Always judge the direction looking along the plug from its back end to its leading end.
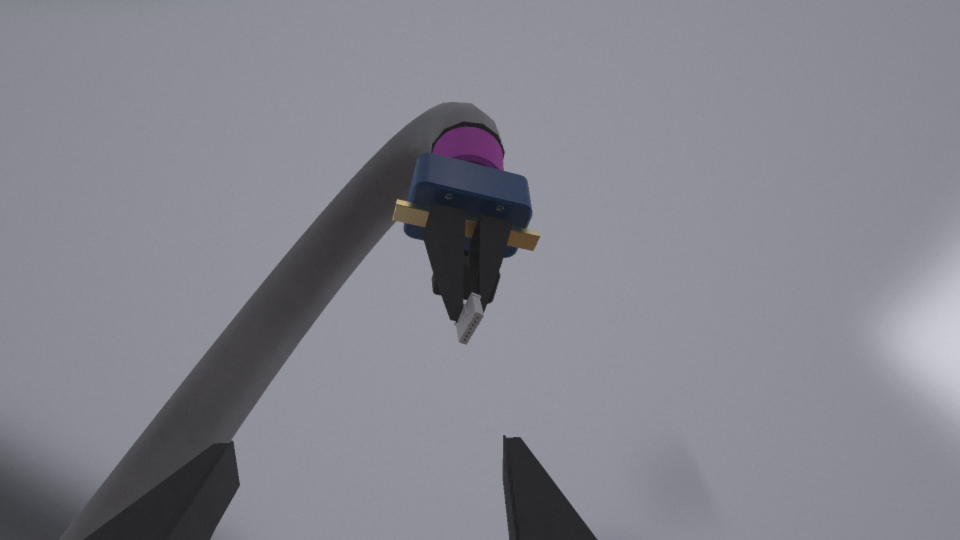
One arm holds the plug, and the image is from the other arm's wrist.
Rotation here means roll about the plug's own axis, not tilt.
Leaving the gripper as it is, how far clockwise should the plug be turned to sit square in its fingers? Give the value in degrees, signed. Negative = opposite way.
12
